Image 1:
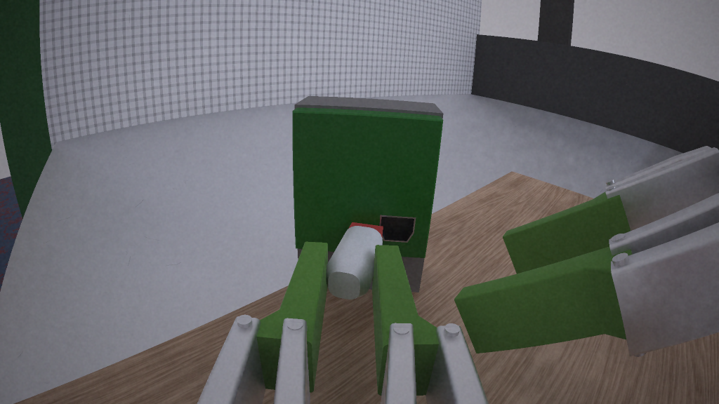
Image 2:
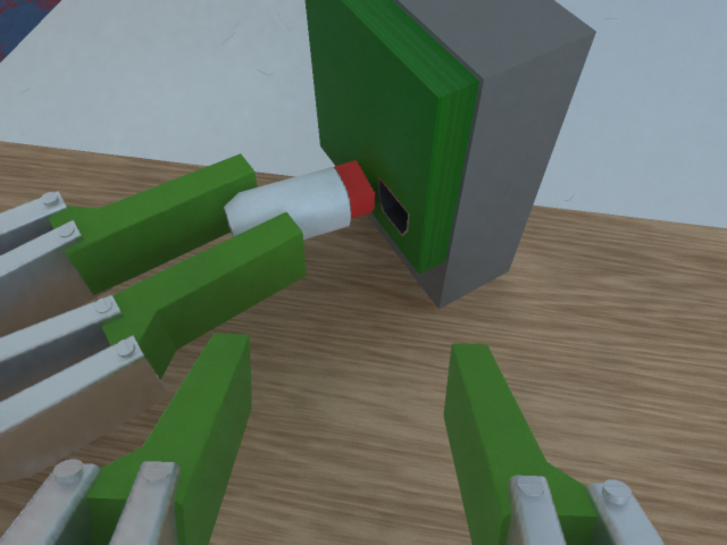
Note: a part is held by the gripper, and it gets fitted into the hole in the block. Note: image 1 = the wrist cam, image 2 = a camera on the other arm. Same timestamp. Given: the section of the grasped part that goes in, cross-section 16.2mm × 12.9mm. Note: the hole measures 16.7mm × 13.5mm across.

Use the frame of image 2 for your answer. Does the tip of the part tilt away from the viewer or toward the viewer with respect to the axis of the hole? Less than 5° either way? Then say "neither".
neither
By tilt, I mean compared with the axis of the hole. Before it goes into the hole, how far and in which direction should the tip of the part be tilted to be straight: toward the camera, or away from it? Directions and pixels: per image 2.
3° away from the camera
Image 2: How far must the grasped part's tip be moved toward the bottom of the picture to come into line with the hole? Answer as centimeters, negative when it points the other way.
1.01
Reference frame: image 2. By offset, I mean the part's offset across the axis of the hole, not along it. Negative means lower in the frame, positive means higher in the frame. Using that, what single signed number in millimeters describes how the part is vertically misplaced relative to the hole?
+10.1 mm
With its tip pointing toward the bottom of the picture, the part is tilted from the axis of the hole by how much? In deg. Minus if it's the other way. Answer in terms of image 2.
8
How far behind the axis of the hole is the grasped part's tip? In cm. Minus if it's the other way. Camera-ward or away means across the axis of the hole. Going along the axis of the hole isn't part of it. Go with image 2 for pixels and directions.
1.21
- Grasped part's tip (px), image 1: (366, 235)
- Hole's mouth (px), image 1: (396, 229)
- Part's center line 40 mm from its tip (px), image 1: (348, 276)
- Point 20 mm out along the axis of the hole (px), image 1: (397, 249)
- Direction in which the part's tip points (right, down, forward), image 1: [0.21, -0.35, 0.91]
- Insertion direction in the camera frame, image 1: [0.07, -0.40, 0.91]
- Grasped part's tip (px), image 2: (365, 189)
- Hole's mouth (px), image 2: (393, 209)
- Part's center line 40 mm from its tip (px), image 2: (253, 221)
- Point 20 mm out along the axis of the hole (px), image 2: (340, 234)
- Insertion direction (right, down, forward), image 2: [0.86, -0.43, 0.27]
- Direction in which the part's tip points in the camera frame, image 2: [0.93, -0.30, 0.23]
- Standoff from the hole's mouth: 0.15 cm
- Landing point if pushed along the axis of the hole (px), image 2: (369, 187)
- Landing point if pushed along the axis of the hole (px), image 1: (367, 233)
